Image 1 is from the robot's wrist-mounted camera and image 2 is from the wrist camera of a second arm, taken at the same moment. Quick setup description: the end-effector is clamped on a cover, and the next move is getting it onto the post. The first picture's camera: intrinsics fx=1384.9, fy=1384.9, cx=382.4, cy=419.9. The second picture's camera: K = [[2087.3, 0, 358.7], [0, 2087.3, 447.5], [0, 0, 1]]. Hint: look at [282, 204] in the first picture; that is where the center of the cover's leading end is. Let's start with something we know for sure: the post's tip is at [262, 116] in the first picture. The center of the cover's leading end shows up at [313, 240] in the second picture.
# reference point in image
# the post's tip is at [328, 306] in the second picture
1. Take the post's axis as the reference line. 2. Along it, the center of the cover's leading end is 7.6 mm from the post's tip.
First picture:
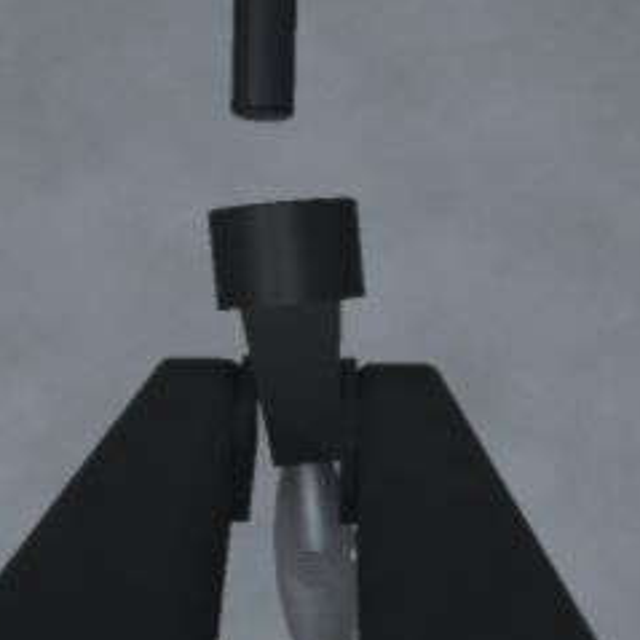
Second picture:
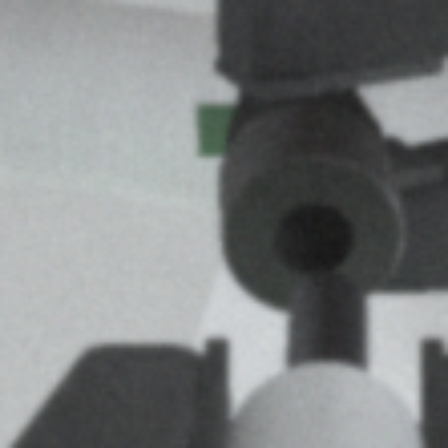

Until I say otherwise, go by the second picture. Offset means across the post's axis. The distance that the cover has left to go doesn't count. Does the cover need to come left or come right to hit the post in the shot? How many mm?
Right, 1.3 mm

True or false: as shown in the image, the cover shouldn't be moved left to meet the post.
True

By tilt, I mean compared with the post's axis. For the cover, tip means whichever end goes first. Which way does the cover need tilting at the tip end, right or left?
Left

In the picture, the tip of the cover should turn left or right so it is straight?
left

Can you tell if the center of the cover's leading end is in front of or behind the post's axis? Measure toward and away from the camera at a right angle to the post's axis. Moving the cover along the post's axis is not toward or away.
in front

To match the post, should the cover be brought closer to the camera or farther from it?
Farther

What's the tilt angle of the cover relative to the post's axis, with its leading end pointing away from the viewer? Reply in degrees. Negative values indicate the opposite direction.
+7
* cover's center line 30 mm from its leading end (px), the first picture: [313, 530]
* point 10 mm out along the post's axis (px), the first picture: [259, 228]
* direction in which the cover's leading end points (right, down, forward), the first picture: [-0.09, -0.99, -0.12]
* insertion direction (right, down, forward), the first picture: [0.03, -1.00, -0.02]
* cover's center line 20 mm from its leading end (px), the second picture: [296, 118]
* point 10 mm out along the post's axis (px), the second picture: [330, 251]
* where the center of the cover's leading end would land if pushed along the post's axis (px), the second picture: [311, 282]
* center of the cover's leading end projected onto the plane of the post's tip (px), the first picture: [284, 119]

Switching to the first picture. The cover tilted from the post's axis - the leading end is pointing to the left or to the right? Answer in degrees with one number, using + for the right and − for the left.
-7

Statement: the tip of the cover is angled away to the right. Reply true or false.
false

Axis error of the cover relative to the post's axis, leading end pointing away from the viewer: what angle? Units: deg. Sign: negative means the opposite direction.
-5

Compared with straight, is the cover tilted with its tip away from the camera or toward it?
It's tilted with its tip toward the camera.

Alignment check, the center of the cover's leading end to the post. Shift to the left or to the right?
left

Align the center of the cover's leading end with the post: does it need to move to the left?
yes
